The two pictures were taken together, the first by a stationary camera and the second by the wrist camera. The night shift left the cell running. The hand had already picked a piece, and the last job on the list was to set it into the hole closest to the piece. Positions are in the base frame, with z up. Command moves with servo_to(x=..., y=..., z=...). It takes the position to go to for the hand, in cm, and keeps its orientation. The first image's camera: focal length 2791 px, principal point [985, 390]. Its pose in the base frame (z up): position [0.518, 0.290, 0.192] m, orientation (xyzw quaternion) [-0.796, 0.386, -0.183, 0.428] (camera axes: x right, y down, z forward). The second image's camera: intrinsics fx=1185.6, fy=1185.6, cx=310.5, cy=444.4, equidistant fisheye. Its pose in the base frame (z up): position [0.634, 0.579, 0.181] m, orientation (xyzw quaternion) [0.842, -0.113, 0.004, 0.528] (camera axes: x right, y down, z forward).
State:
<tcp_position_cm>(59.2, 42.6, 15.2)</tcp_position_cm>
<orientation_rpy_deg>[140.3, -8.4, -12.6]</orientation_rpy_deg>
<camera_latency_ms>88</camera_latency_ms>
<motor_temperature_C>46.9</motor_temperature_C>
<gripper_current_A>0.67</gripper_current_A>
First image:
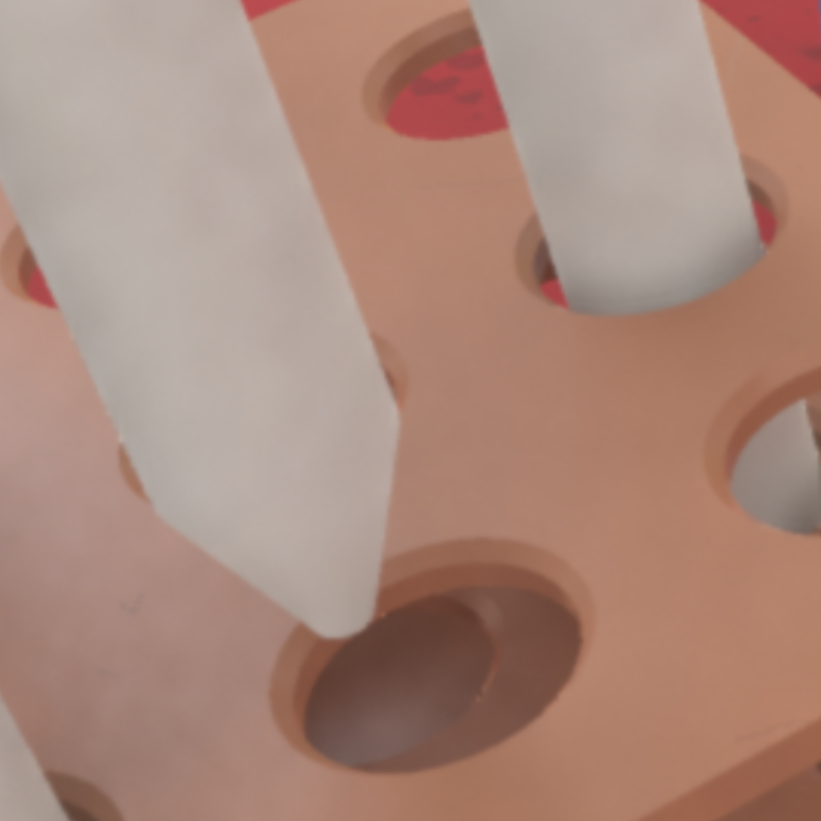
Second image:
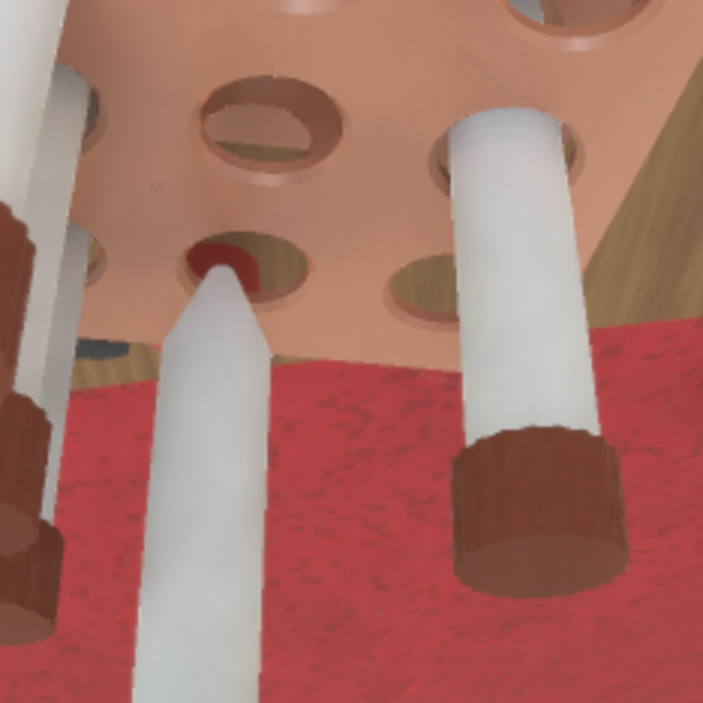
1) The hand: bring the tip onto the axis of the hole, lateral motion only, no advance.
servo_to(x=59.5, y=42.1, z=15.3)
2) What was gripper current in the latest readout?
0.67 A
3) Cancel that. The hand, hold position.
servo_to(x=59.2, y=42.6, z=15.2)
